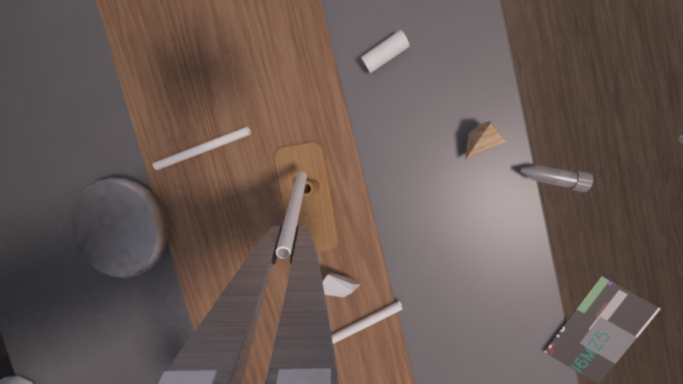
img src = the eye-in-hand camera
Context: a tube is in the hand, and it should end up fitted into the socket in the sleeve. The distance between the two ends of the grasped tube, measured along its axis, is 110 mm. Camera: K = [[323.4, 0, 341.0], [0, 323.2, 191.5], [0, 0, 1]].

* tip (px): (302, 175)
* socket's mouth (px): (306, 188)
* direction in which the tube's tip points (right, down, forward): [-0.02, -0.43, 0.90]

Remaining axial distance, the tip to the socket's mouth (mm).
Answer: Can't tell exactly from this far: about 0 to 23 mm. A closer look would help.
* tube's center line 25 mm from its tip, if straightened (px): (292, 177)
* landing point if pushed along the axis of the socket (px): (305, 175)

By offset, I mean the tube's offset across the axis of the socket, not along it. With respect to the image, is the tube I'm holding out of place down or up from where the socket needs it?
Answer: up

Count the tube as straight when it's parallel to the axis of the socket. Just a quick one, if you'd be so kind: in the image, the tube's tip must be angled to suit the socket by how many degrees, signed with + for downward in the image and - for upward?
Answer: +21.1°

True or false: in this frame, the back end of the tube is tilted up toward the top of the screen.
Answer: False

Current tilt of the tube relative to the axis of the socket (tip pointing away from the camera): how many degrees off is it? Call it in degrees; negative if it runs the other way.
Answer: 4.0

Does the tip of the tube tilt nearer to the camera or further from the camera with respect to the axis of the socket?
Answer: further
